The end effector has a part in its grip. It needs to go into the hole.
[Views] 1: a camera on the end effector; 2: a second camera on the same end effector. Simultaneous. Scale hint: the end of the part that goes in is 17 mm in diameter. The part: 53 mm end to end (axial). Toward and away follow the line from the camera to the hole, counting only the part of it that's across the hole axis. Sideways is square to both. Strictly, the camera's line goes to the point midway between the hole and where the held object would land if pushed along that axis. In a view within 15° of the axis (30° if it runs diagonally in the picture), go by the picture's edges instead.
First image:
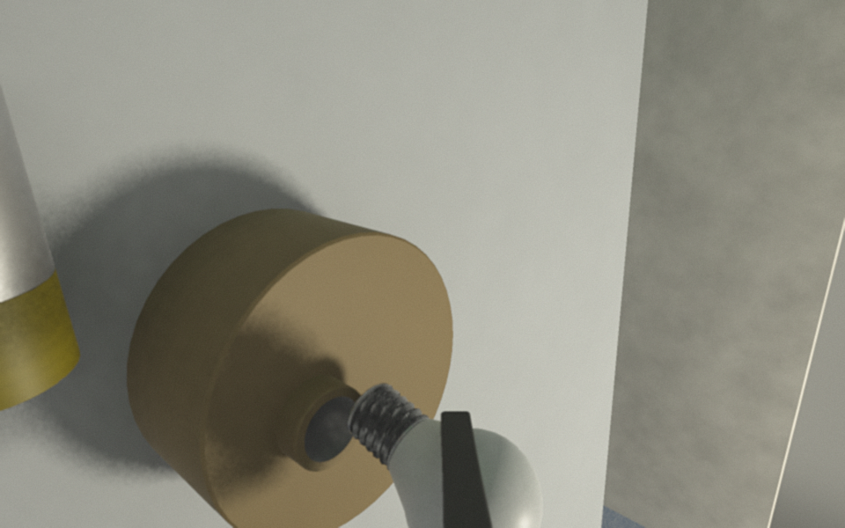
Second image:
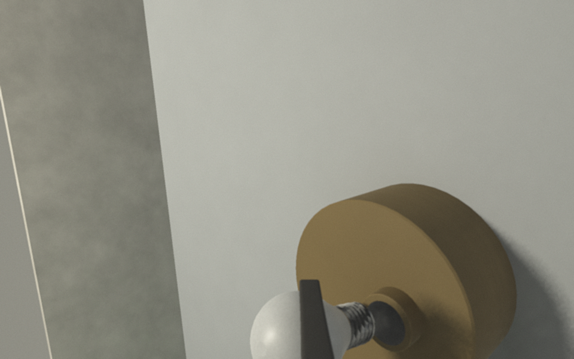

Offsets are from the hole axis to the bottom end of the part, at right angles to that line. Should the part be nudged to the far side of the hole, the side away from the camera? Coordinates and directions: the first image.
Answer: No
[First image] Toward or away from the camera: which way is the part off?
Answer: Away from the camera
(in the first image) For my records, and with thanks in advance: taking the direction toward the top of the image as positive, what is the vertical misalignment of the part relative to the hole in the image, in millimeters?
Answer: +10 mm
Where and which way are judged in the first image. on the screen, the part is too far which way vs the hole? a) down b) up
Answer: b
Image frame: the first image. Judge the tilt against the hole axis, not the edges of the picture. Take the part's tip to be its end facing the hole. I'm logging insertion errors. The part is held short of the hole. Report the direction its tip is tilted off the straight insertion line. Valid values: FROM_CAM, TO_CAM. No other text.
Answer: TO_CAM
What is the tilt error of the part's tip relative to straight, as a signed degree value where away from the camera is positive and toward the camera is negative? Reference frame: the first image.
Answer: -12°
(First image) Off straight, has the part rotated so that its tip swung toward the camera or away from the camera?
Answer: Toward the camera
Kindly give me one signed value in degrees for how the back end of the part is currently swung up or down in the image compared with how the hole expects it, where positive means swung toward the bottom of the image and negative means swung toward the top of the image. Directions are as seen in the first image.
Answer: +10°
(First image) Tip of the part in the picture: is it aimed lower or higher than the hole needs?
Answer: higher
